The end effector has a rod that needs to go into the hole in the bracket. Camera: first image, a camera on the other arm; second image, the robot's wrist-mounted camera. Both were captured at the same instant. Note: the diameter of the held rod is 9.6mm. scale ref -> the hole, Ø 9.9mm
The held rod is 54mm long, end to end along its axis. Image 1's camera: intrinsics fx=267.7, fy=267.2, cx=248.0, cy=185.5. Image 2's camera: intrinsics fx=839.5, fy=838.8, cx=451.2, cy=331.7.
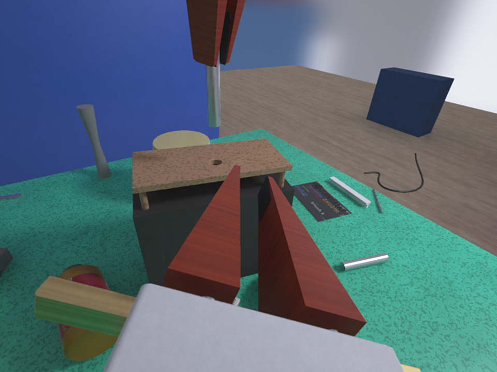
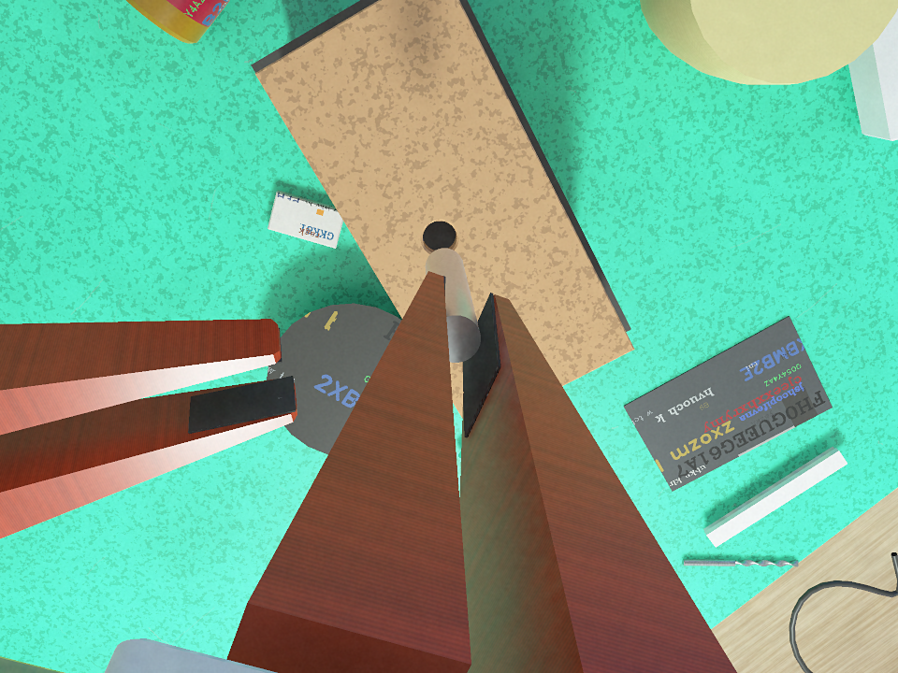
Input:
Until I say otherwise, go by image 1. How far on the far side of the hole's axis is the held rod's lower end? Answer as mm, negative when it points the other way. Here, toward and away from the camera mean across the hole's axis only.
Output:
0.0
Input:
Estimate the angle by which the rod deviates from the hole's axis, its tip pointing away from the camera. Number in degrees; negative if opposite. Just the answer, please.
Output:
0
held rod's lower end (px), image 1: (214, 124)
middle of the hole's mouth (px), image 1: (215, 162)
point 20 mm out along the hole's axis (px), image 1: (214, 139)
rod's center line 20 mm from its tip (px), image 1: (213, 97)
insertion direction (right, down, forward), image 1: [-0.04, 0.83, 0.55]
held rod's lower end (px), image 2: (444, 266)
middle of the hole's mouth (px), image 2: (439, 238)
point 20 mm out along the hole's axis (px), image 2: (442, 255)
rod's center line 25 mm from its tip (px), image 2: (448, 295)
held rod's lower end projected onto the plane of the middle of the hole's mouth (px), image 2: (439, 238)
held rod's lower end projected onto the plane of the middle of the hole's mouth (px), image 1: (215, 162)
